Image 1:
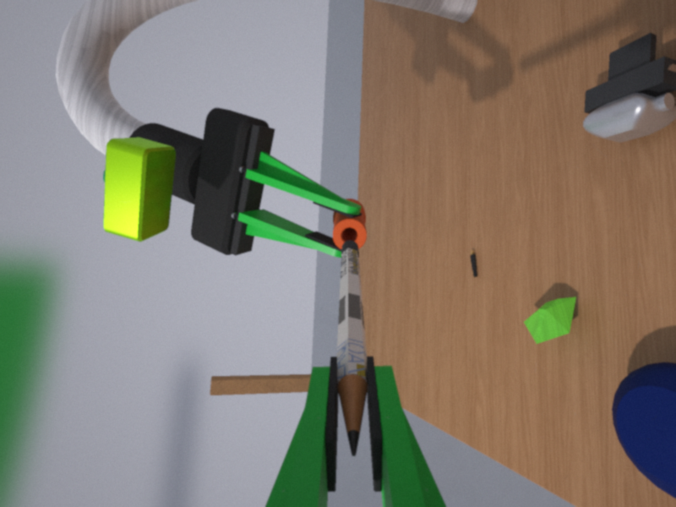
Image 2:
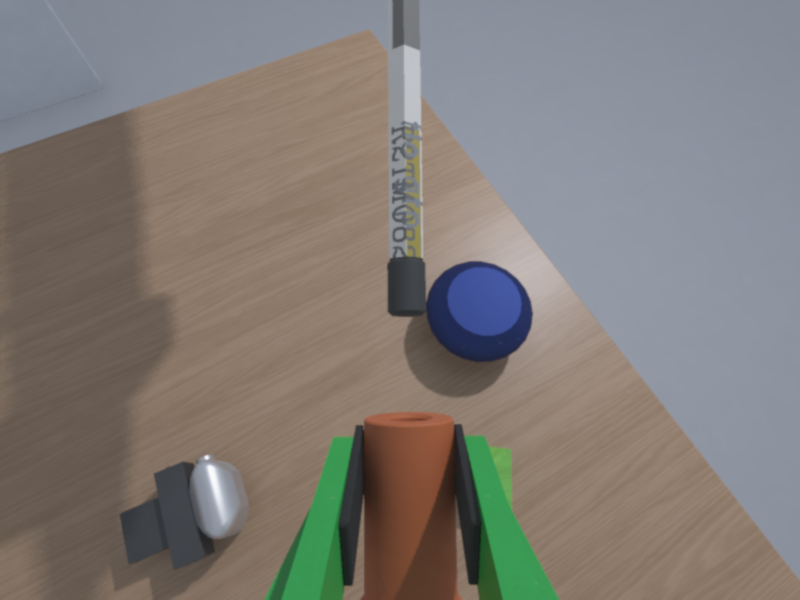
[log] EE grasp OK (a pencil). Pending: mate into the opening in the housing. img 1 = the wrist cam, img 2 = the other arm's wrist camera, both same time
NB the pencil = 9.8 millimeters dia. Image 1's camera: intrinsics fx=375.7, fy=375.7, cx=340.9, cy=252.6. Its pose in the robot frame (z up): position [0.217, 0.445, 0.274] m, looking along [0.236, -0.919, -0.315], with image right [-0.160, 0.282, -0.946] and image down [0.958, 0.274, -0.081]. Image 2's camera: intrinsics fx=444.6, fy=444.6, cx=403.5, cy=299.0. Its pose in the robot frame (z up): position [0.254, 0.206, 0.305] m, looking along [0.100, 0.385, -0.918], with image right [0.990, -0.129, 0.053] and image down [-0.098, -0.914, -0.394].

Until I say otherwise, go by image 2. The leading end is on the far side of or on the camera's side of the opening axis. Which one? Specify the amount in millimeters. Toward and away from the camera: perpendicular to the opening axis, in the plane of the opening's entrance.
0 mm

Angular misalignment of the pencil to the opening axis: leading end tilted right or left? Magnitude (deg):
0 degrees
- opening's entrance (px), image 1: [349, 235]
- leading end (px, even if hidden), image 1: [350, 247]
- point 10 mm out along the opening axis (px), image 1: [349, 240]
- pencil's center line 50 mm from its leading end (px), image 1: [350, 283]
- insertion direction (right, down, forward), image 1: [0.01, -0.33, 0.94]
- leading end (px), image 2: [406, 315]
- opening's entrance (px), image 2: [408, 417]
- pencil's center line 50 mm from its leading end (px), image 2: [404, 127]
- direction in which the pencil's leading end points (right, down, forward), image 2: [0.01, 0.99, -0.12]
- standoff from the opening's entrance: 25 mm
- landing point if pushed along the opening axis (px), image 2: [408, 417]
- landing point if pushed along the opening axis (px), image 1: [349, 235]

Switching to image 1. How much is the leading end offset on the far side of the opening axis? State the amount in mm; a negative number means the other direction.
0
